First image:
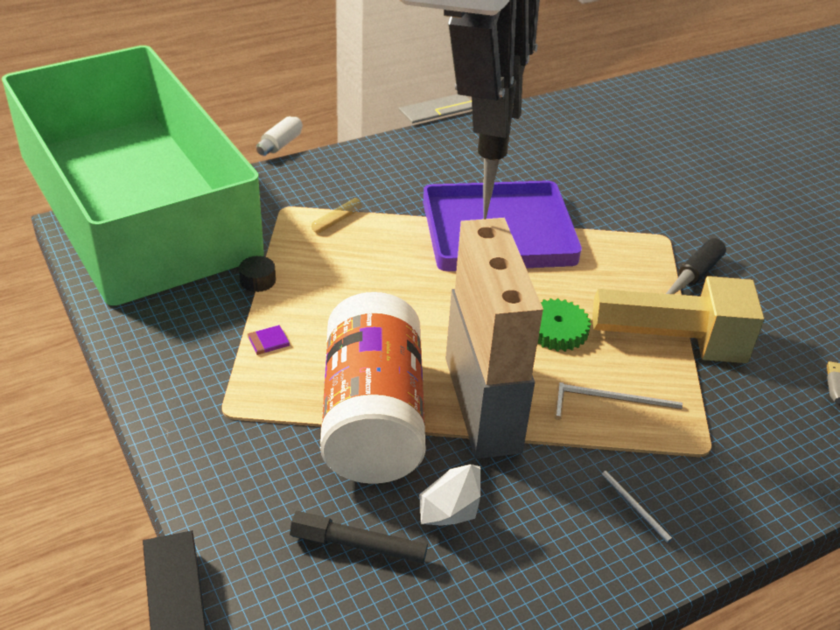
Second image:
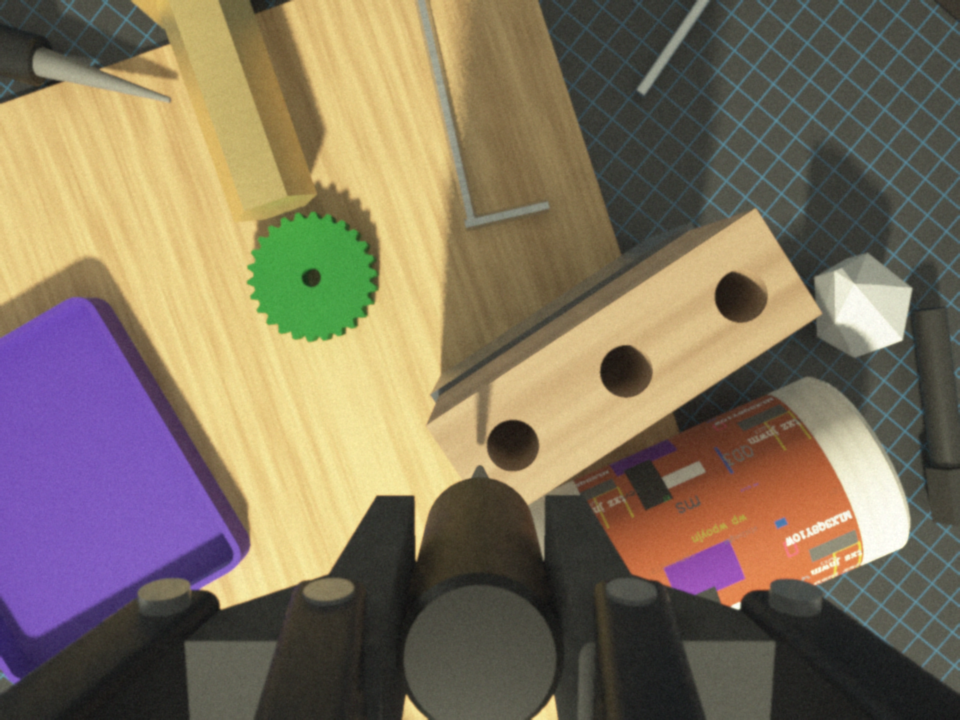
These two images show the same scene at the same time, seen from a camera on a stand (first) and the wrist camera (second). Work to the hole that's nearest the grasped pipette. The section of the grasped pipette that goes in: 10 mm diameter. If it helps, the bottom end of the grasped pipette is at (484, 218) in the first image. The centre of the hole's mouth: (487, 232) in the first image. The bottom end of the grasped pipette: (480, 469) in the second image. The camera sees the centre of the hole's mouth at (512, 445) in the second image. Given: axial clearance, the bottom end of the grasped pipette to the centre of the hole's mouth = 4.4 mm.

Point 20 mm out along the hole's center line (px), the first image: (490, 206)
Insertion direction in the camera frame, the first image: [-0.05, 0.75, 0.66]
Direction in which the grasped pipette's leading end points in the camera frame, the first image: [-0.05, 0.75, 0.66]
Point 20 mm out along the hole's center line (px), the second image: (517, 463)
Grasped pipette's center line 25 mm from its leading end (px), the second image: (480, 496)
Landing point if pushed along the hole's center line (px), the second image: (479, 465)
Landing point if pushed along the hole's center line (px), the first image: (484, 224)

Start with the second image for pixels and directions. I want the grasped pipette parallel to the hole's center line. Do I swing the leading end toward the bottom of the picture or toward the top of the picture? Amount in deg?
0 degrees

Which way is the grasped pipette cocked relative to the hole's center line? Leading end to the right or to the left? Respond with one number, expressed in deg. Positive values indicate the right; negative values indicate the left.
0

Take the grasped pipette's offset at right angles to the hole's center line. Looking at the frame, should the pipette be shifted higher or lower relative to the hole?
Higher
